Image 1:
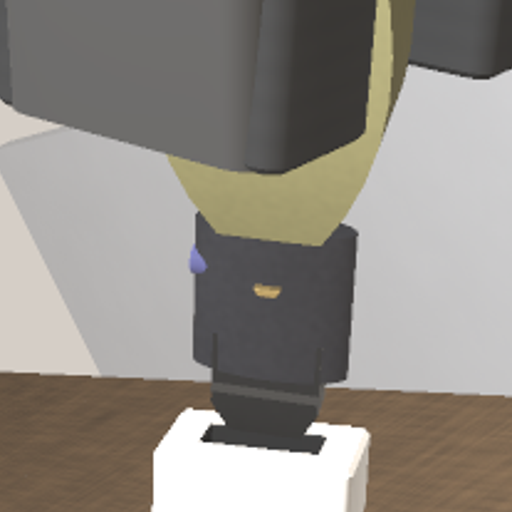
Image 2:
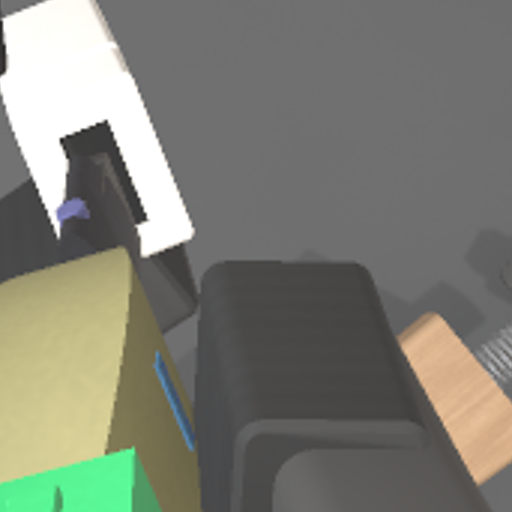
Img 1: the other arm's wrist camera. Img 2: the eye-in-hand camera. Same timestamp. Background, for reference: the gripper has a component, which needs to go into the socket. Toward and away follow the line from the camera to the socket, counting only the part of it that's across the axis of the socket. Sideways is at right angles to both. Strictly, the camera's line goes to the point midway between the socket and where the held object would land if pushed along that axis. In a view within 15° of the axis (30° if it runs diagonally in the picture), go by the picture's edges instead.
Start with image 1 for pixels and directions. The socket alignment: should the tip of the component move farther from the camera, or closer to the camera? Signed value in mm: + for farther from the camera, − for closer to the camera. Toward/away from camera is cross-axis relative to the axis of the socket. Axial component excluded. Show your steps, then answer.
Image 1: tip at [266, 426], socket at [263, 438]
Image 2: tip at [106, 187], socket at [104, 180]
Let g be the gap along the axis, d the offset away from image 1's camera, and s the offset to the right in image 1
s ≈ 0.2 mm
In image 1 it looks 0.9 mm out along the axis: 0.93 g + 0.36 d = 0.9
In image 2 it looks 0.0 mm across the axis (right is positive): 0.98 d + 0.19 s = 0.0
Solving: g = 1.0 mm, d = 0.0 mm
Answer: 0.0

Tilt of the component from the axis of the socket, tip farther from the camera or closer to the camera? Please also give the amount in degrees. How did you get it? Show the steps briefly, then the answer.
If it were straight, the component would be seen about 69° from end-on
It's seen about 57° from end-on
Its back end leans 69 - 57 = 12° closer to the camera, so its tip points farther from the camera
Answer: 12 degrees farther

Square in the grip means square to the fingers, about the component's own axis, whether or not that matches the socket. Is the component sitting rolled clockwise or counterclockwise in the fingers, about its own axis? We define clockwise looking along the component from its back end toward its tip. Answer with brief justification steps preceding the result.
Across its tip, its midline runs from [230, 421] to [303, 432]
Square in the fingers, that would run from [236, 414] to [297, 439]
So it's rolled about 22° counterclockwise
Answer: Counterclockwise

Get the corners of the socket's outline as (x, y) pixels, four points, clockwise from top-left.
[212, 424], [325, 436], [317, 454], [201, 440]

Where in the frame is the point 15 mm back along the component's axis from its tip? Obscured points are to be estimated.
[275, 244]

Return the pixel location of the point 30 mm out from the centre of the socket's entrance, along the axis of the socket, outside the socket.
[282, 26]

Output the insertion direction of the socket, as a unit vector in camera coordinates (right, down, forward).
[-0.01, 0.94, 0.34]

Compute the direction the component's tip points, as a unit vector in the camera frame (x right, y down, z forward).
[0.01, 0.85, 0.53]

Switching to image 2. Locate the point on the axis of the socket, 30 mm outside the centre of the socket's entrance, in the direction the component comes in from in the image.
[174, 358]

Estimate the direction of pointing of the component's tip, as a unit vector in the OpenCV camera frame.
[0.13, -0.43, 0.89]

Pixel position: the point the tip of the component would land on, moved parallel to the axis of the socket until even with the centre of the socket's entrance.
[104, 182]

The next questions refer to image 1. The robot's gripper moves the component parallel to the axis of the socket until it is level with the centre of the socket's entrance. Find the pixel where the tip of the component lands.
[266, 439]

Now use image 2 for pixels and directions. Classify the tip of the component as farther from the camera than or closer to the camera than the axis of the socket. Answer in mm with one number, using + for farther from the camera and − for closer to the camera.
0.2
